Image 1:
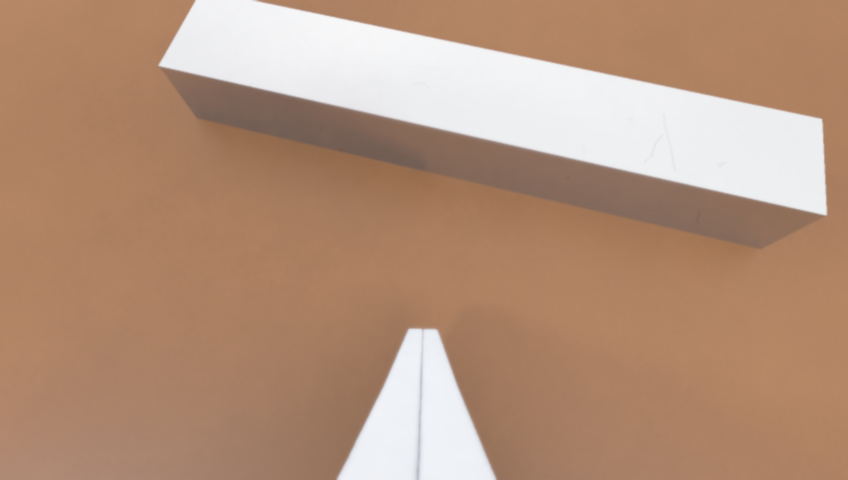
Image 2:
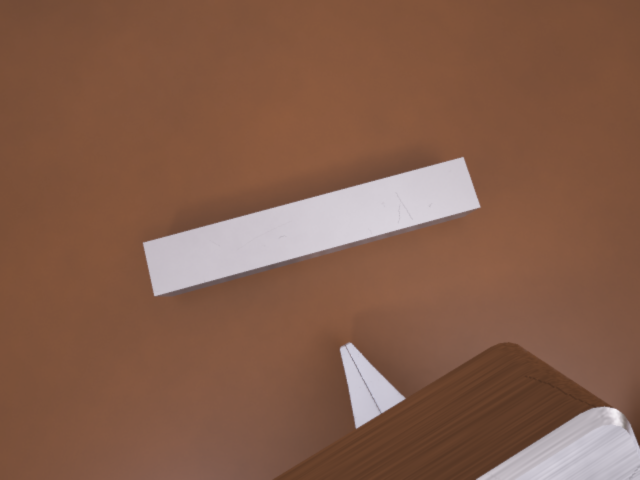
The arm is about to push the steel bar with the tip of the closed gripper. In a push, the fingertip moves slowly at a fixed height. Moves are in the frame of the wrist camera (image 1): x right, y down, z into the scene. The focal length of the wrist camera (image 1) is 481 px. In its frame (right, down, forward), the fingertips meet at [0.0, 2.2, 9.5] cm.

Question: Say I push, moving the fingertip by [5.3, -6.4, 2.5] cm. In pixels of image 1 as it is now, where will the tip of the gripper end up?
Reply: [631, 72]

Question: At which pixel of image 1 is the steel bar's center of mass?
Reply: [479, 118]

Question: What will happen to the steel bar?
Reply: It slides, and turns counterclockwise by about 30° (seen from above).

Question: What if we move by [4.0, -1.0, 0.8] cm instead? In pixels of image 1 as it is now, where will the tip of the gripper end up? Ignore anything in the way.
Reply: [608, 297]
